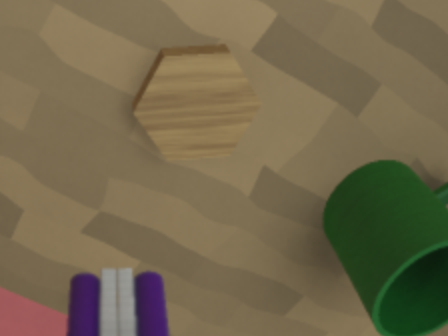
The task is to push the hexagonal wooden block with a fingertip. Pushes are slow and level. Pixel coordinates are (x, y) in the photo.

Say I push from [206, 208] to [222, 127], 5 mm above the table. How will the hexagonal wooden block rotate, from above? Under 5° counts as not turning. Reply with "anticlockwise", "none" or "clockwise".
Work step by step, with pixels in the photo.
In the photo, it goes mostly up.
The center of mass is at [196, 103].
The push's line passes right of the center of mass.
Pushing up, right of the center of mass, turns it counterclockwise.
Answer: anticlockwise
